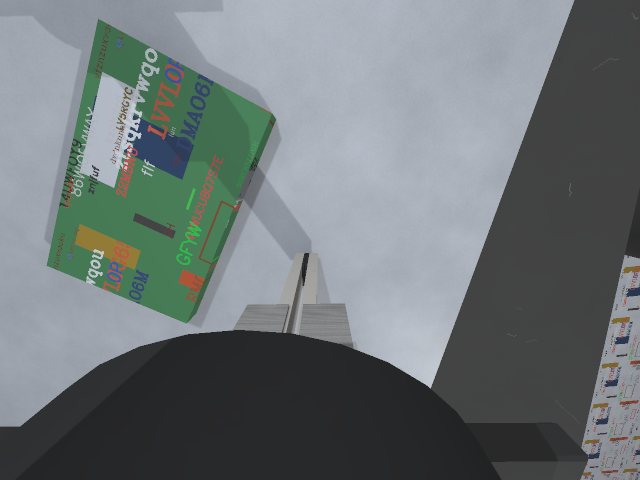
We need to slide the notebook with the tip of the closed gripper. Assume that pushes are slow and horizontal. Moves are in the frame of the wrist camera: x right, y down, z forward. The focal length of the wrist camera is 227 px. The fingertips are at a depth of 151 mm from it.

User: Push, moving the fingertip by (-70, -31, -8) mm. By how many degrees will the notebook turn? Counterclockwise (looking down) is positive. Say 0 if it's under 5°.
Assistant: 0
